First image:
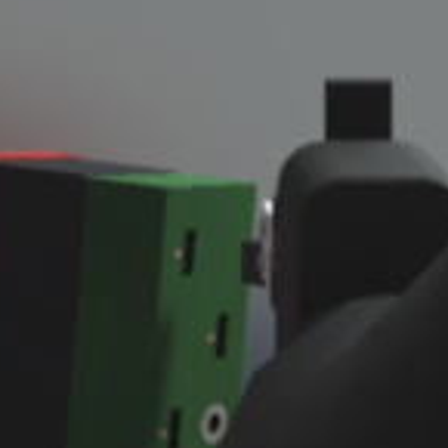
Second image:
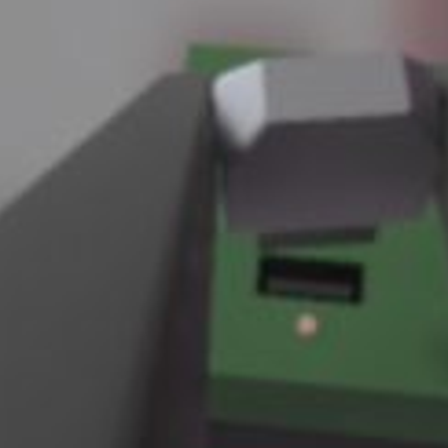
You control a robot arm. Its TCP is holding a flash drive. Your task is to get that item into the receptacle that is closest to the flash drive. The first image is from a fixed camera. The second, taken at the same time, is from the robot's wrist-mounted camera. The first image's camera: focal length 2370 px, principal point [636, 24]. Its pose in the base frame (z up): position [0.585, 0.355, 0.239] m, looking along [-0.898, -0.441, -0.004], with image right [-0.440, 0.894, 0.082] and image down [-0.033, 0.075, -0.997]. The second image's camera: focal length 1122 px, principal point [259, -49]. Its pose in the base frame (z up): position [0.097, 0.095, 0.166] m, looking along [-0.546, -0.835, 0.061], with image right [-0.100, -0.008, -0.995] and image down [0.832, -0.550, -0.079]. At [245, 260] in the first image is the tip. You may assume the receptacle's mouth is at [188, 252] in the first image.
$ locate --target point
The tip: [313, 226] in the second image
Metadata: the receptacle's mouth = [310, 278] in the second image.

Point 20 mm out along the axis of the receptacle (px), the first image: [249, 261]
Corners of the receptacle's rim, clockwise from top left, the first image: [184, 229], [196, 229], [192, 274], [181, 276]
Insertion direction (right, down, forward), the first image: [-0.89, -0.08, 0.44]
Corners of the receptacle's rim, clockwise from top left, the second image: [258, 252], [366, 262], [364, 306], [254, 295]
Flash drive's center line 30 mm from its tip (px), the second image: [332, 101]
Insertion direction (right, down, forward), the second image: [0.01, 0.55, 0.84]
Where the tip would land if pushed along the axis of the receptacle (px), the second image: [307, 283]
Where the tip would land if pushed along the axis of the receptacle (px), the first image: [187, 251]

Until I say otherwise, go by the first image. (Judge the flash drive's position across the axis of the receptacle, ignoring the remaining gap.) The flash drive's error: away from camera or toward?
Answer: Toward the camera.

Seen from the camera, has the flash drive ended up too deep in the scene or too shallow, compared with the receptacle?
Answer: Too shallow

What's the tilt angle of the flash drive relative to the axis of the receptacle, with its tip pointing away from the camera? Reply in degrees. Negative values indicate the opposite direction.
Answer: +1

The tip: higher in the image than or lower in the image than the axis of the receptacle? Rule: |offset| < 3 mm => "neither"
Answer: neither

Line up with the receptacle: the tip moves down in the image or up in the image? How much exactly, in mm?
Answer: 0 mm

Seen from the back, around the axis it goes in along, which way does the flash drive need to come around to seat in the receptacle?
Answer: Clockwise

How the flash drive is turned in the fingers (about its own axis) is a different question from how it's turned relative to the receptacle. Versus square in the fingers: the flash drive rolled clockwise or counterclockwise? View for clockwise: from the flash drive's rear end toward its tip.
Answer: Counterclockwise
